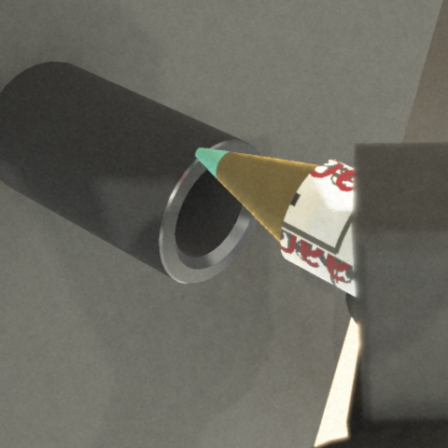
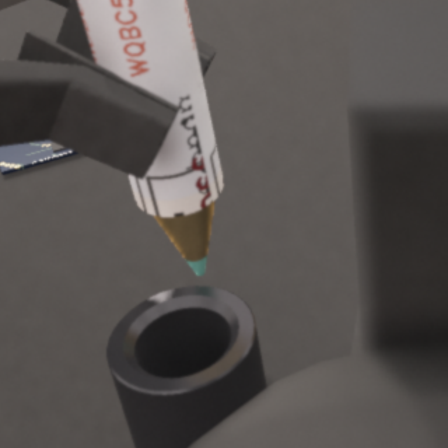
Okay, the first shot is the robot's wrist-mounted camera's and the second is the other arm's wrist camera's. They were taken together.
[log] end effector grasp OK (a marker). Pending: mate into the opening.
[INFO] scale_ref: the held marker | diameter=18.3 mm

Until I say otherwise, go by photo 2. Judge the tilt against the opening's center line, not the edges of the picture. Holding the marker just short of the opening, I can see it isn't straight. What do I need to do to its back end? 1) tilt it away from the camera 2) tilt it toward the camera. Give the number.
1

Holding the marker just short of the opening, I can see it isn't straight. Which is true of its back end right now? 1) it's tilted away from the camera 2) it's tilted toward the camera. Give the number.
2

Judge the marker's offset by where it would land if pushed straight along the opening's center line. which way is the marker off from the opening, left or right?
right

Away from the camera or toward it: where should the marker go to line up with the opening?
Toward it

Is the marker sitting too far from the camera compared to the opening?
Yes
